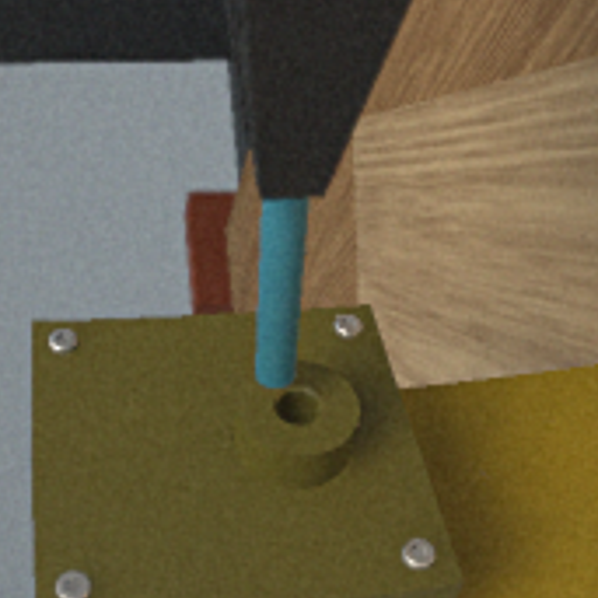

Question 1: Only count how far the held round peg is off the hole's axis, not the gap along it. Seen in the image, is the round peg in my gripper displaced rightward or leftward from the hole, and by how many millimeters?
Leftward, 4 mm
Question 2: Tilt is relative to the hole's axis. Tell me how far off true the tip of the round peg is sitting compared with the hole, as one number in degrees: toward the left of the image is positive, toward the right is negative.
-3°
